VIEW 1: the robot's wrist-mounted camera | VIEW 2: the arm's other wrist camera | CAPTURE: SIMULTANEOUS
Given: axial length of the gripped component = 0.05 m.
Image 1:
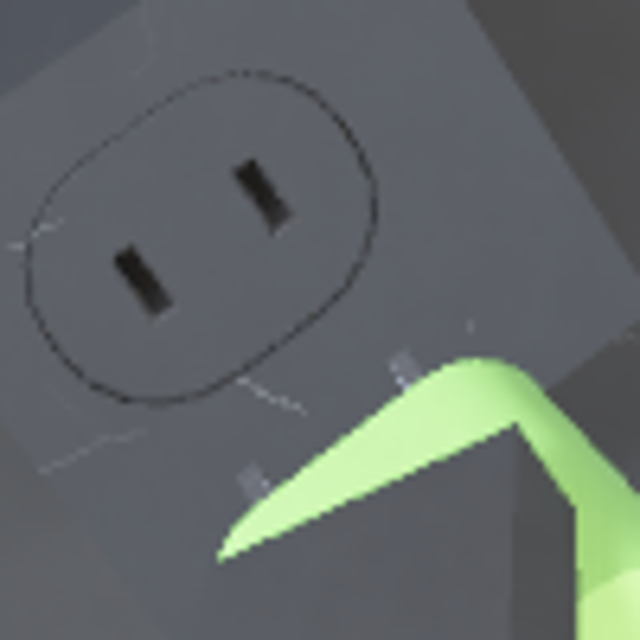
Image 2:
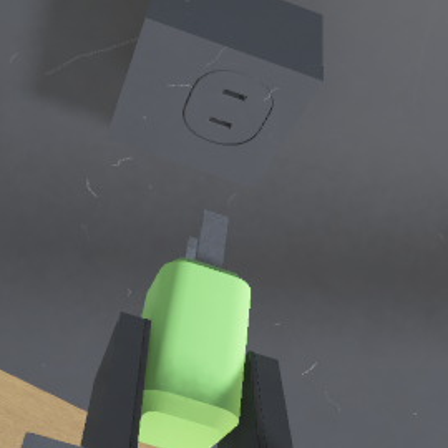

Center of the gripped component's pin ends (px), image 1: (342, 443)
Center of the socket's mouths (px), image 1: (205, 239)
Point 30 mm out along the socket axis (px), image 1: (291, 365)
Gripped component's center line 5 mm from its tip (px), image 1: (362, 473)
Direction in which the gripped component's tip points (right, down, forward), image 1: [-0.34, -0.12, 0.93]
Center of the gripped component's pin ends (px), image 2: (207, 227)
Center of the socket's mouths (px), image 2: (226, 109)
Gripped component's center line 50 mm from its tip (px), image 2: (174, 432)
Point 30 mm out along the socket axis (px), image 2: (214, 183)
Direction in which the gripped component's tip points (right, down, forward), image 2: [0.16, -0.68, 0.72]
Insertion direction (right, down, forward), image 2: [0.16, -0.68, 0.72]
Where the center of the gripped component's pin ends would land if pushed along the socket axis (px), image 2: (227, 109)
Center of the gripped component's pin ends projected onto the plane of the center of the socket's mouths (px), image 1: (203, 238)

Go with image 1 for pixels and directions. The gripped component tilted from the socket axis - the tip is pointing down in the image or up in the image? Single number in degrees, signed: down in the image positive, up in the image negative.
0

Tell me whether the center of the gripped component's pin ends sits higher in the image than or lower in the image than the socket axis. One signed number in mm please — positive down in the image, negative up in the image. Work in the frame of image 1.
-0.1

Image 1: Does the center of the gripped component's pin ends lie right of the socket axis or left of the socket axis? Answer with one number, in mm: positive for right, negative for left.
-0.2
